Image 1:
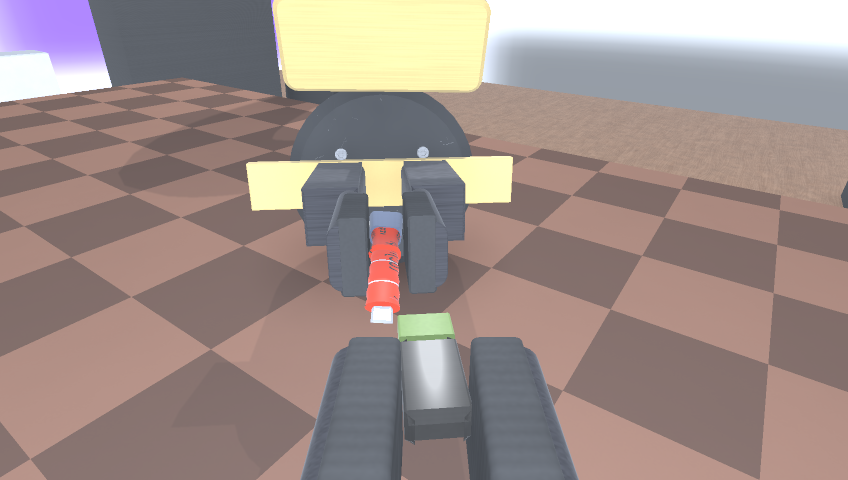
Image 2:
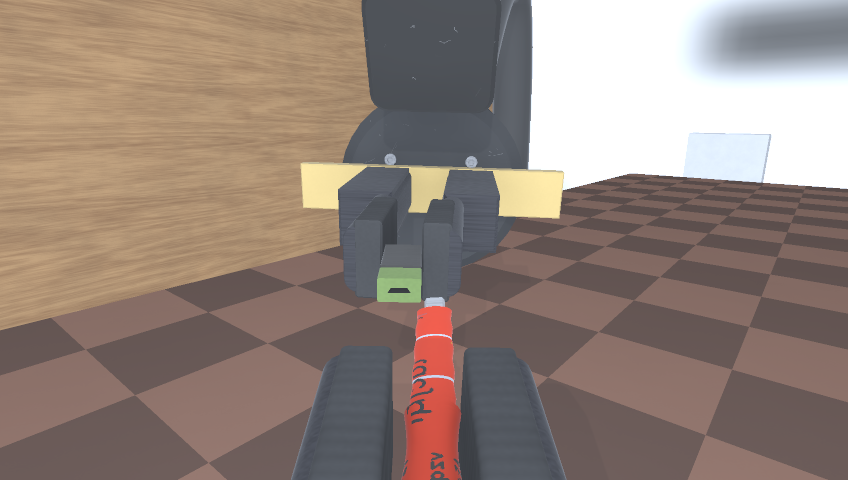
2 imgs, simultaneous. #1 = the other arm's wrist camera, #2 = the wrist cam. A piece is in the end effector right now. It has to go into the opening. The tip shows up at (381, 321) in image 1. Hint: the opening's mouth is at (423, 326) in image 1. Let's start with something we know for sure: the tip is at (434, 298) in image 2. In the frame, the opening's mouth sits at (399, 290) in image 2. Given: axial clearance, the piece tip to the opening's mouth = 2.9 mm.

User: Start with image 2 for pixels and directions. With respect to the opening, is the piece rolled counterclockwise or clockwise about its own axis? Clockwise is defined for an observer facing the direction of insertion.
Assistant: counterclockwise
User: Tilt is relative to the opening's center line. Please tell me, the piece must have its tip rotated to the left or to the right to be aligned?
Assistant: To the left.
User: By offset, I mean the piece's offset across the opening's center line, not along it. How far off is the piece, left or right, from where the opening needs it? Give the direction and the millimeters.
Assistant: 7.4 mm right
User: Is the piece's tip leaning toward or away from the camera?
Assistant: It's leaning toward the camera.
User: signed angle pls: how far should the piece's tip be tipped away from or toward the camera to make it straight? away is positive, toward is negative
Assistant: +5°
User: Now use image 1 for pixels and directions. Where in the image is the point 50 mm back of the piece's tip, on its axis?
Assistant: (385, 232)
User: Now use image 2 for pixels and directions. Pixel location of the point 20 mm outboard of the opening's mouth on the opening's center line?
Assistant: (393, 337)
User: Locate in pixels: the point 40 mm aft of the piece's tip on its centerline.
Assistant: (432, 452)
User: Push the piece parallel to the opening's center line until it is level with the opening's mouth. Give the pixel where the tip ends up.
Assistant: (434, 293)
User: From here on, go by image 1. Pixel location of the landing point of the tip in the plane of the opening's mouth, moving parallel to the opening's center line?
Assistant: (382, 331)
